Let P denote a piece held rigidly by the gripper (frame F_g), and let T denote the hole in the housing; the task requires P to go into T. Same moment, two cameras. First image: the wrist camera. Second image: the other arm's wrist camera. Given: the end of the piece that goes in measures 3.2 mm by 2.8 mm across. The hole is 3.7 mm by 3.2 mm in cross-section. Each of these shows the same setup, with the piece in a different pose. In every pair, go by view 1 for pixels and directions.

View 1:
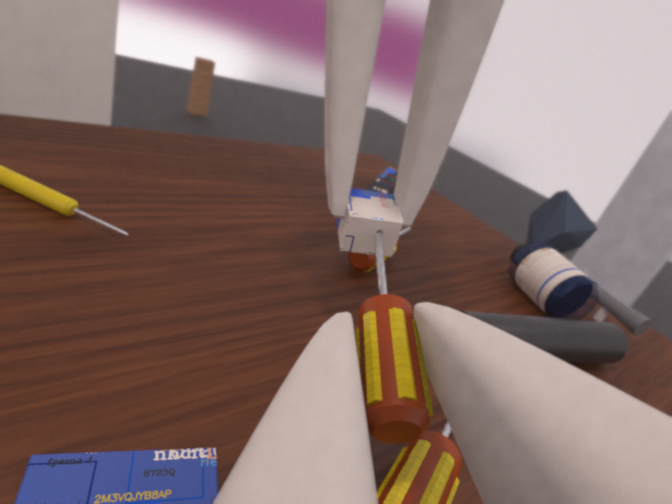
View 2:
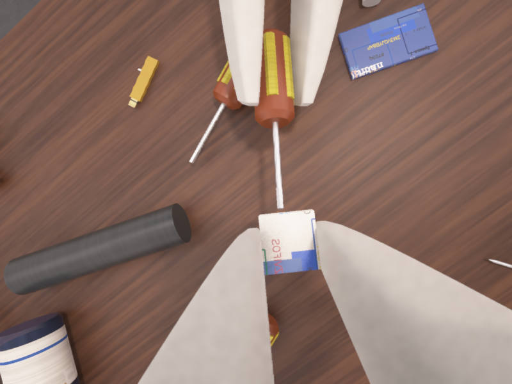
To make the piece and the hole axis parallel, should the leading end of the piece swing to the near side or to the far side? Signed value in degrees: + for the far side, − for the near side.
4
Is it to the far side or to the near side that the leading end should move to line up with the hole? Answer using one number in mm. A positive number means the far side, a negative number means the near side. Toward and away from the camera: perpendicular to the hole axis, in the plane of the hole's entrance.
0
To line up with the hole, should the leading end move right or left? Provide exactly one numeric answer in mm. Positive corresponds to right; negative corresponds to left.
1
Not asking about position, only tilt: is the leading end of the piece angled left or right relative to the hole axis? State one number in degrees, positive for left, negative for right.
-5

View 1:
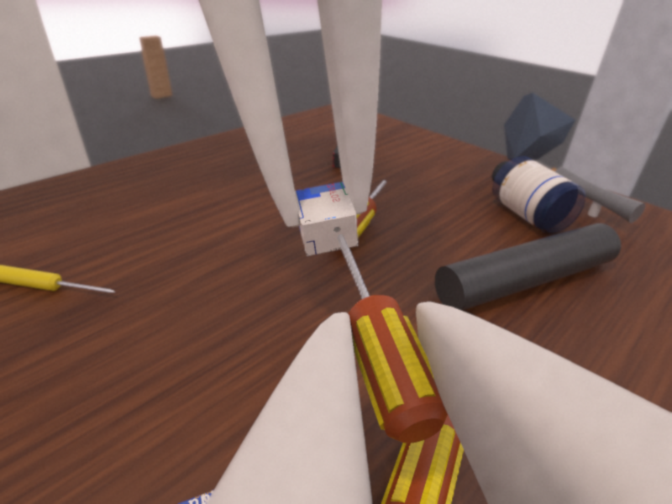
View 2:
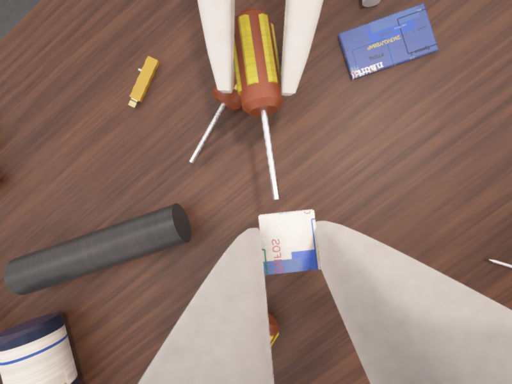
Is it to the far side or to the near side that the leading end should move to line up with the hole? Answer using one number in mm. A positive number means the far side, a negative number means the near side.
1
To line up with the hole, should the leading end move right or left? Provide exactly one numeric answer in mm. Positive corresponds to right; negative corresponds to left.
0
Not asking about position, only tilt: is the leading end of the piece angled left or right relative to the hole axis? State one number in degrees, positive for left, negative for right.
2

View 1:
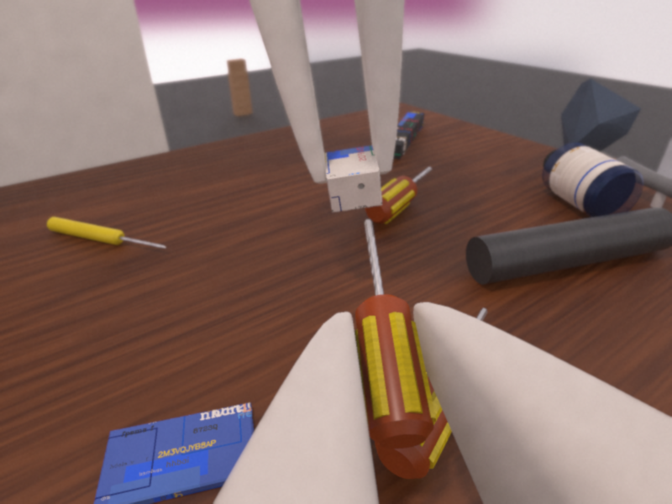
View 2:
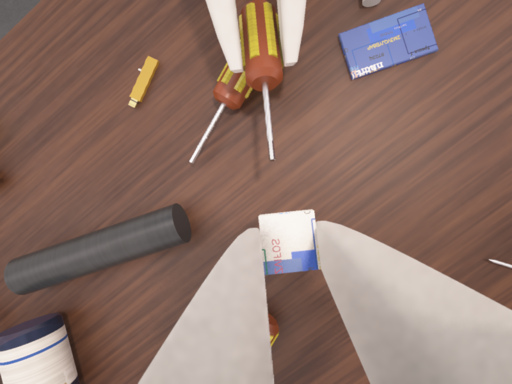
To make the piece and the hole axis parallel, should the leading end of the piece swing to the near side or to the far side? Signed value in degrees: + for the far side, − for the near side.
11
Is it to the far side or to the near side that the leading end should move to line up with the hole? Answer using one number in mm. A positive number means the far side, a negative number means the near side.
-3
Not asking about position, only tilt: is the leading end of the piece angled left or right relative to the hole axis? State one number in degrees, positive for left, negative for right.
-2

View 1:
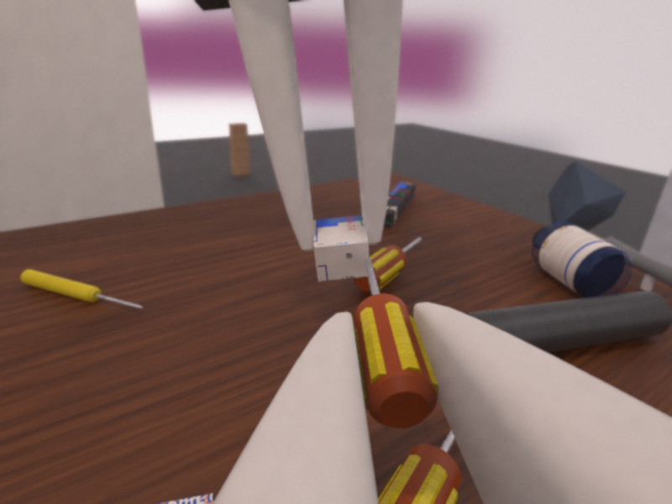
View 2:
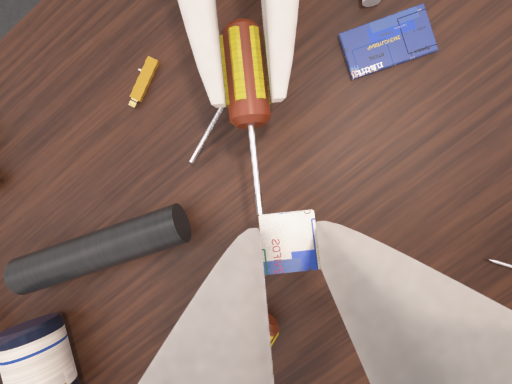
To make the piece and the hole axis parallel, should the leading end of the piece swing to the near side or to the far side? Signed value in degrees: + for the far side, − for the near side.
-5
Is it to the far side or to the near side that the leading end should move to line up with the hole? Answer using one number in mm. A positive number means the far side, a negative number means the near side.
-4
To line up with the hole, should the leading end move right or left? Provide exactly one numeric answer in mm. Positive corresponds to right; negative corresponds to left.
-8

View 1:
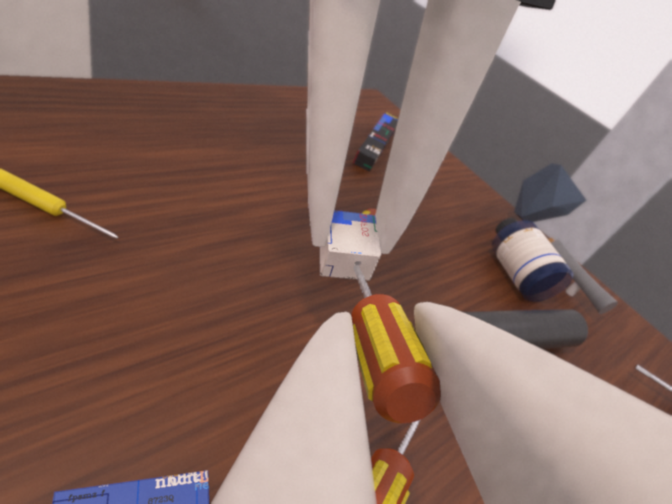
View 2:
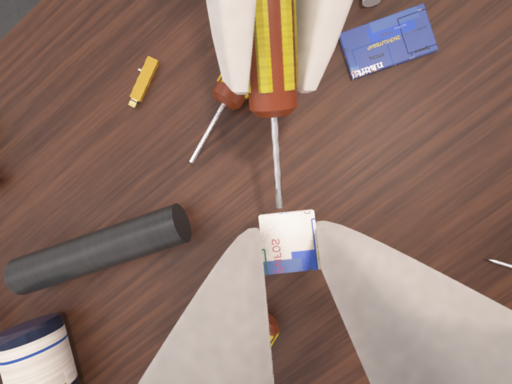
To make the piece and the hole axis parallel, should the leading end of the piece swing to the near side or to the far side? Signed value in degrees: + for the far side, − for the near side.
-27
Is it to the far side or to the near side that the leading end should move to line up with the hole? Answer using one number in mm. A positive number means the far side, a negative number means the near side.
0
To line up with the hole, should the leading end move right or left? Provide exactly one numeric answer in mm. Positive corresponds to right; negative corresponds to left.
1
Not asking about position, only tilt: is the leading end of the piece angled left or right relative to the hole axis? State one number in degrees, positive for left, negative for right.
7
